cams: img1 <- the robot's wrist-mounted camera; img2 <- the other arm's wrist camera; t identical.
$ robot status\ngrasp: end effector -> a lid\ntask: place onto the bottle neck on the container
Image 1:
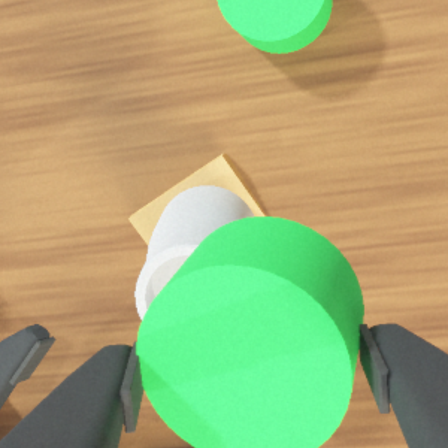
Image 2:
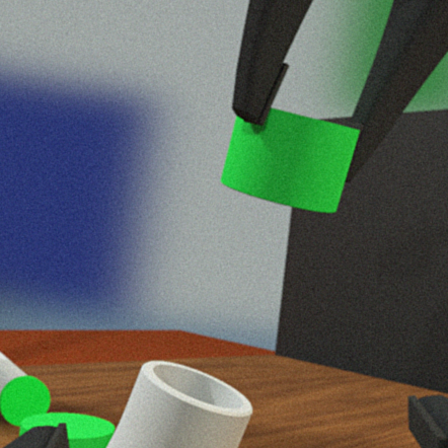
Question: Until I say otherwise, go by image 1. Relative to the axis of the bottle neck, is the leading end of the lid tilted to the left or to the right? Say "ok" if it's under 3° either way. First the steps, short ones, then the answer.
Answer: Leading end at [270, 304]
20 mm back along its center line: [248, 350]
If it were straight, that would be at [270, 348]
The difference has a component of 20.8 px to the left
At about 5.49 px/mm, that's 20.8 / 5.49 = 3.8 mm
Its back end leans asin(3.8 / 20) = 11° that way, so its leading end points to the right
So: right
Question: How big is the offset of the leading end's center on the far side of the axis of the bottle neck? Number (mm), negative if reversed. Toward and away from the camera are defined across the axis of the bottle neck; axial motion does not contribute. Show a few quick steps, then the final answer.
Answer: Image 1: leading end at [270, 304], bottle neck at [191, 299]
Image 2: leading end at [277, 195], bottle neck at [198, 385]
Let g be the gap along the axis, d the offset away from image 1's camera, and s the offset to the right in image 1
s ≈ 19.3 mm
In image 1 it looks -3.1 mm out along the axis: 0.4 g + 0.91 d - 0.1 s = -3.1
In image 2 it looks 66.1 mm out along the axis: 0.97 g - 0.21 d + 0.14 s = 66.1
Solving: g = 59.4 mm, d = -27.4 mm
So: -27.4
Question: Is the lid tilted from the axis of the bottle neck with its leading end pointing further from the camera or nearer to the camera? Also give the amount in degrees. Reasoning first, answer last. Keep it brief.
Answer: If it were straight, the lid would be seen about 23° from end-on
It's seen about 28° from end-on
Its back end leans 28 - 23 = 5° further from the camera, so its leading end points nearer to the camera
So: nearer, 5°
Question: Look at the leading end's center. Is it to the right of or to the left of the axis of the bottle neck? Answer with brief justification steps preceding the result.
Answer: Leading end at [270, 304], bottle neck at [191, 299]
Gap along the axis ≈ 59.4 mm
Pushed straight on, it lands at [269, 221]
Its miss has a component of 66.2 px to the right
Scale that way ≈ 3.43 px/mm
Offset = 66.2 / 3.43 = 19.3 mm
So: right
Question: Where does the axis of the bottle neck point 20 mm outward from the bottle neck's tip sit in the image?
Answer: [183, 328]
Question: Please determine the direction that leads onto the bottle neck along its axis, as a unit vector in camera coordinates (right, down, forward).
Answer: [0.06, -0.22, 0.97]
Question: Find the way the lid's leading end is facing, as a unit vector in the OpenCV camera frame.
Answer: [0.26, -0.25, 0.93]
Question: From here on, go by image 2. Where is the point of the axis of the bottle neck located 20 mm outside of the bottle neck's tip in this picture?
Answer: [224, 320]
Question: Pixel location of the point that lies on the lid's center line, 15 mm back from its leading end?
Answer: [289, 150]
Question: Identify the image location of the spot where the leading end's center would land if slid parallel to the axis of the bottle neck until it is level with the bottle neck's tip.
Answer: [210, 362]
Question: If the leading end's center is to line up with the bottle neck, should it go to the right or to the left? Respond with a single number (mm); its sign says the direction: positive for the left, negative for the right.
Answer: +0.8
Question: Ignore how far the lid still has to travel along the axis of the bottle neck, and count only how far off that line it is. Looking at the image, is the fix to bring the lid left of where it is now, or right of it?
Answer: The fix is to bring it left.
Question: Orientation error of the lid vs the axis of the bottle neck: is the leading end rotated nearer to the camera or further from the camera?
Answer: further
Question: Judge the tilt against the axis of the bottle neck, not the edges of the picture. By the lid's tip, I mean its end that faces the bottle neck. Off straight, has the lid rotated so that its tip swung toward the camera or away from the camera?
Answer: Away from the camera
